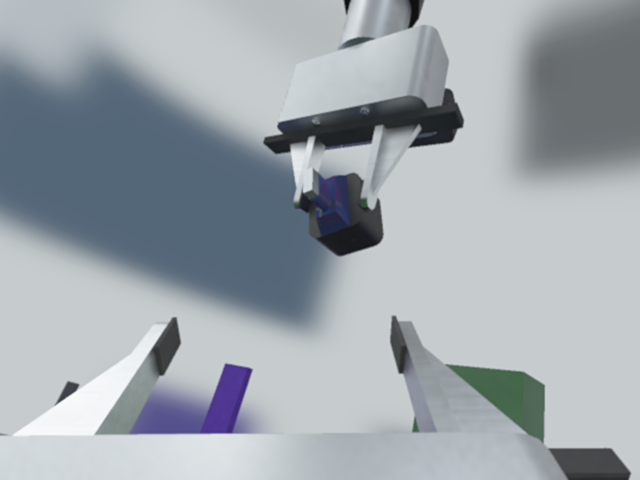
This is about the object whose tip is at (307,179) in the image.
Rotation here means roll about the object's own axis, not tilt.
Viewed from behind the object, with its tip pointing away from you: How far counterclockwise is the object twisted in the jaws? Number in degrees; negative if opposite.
-19
